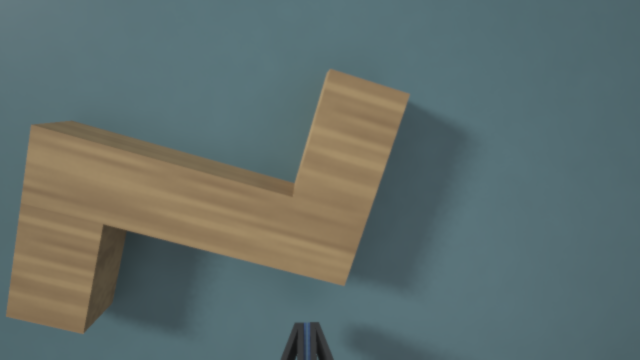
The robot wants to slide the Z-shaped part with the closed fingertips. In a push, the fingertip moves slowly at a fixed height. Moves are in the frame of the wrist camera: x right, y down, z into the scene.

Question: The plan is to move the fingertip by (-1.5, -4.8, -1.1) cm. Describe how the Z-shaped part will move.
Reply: It slides, and turns counterclockwise by about 30° (seen from above).
